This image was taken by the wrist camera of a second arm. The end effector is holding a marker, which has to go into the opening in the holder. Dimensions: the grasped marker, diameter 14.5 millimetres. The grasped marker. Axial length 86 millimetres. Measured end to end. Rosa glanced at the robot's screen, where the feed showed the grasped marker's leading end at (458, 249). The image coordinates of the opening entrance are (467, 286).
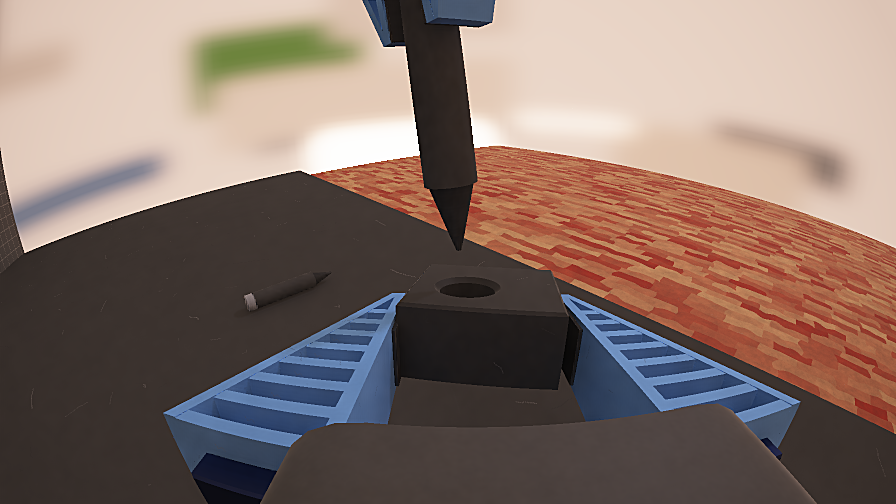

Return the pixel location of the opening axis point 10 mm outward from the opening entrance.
(468, 252)
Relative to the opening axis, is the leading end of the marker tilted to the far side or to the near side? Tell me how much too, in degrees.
8 degrees to the far side
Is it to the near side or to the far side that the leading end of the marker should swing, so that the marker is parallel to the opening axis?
near side
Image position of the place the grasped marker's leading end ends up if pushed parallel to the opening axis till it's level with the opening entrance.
(458, 286)
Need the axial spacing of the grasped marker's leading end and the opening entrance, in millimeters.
10.8
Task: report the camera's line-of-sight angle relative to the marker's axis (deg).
70
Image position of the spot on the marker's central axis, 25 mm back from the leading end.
(448, 161)
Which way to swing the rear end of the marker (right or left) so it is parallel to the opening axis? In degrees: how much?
7 degrees right
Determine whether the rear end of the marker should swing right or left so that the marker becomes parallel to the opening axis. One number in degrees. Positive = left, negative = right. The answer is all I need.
-7
